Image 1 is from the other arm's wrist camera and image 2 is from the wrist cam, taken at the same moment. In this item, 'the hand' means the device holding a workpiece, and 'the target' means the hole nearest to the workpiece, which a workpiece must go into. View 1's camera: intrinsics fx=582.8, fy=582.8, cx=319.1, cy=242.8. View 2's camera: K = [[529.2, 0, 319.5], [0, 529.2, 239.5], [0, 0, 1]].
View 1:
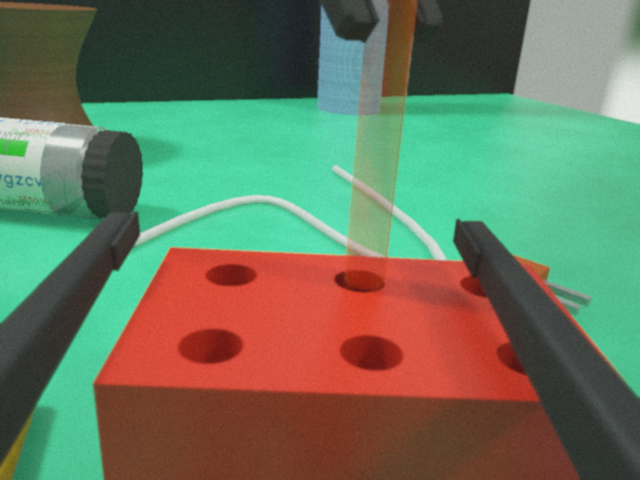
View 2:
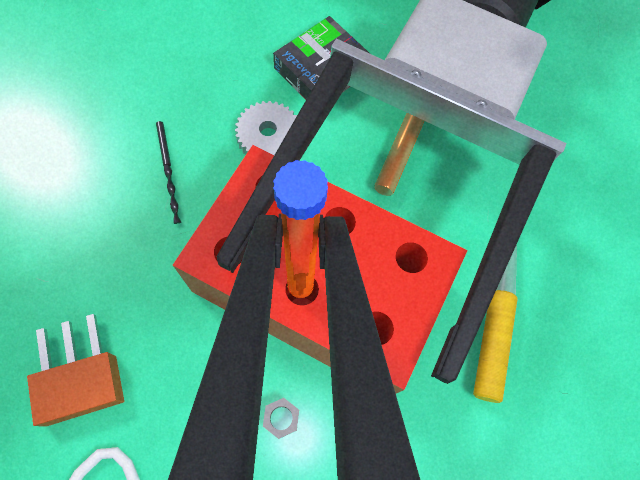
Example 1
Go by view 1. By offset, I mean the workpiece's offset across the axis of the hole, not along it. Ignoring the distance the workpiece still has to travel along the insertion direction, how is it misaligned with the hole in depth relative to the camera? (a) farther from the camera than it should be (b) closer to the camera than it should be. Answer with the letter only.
b

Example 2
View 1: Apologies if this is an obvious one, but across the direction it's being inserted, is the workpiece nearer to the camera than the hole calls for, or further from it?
nearer

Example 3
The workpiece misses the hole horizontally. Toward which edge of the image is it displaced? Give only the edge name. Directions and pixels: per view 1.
right

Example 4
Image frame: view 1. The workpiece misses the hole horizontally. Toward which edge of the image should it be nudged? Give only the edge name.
left
